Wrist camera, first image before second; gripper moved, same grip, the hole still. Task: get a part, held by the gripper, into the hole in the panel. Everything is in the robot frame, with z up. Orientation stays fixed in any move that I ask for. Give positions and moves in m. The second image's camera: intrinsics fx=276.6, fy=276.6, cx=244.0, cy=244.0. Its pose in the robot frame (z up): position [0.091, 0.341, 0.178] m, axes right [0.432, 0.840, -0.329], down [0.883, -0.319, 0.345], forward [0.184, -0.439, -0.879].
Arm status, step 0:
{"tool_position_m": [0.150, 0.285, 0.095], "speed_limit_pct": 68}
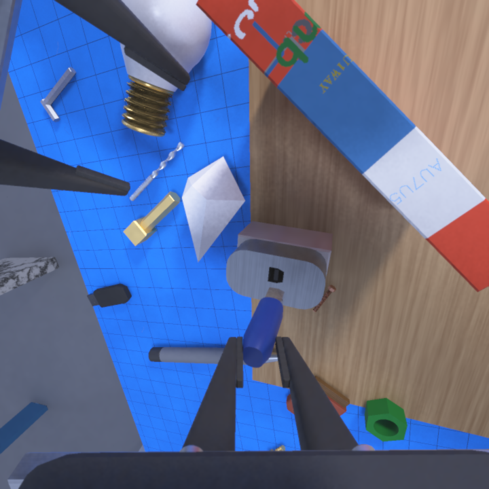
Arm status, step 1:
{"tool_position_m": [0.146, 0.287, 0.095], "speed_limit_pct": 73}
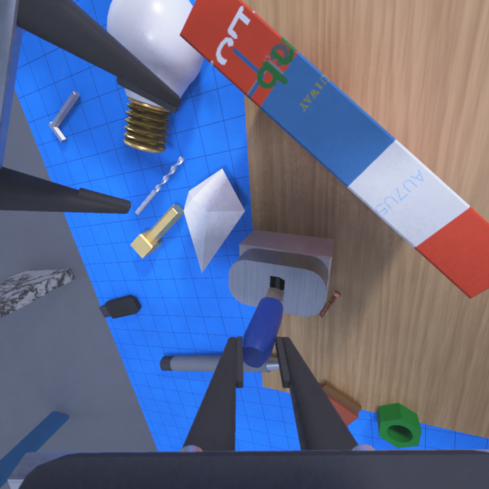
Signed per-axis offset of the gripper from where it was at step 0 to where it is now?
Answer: [-0.004, 0.002, 0.000]
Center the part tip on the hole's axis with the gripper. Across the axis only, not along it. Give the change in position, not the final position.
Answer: [0.001, -0.004, 0.000]
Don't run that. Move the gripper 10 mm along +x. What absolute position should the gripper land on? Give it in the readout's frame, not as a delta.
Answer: [0.156, 0.287, 0.095]
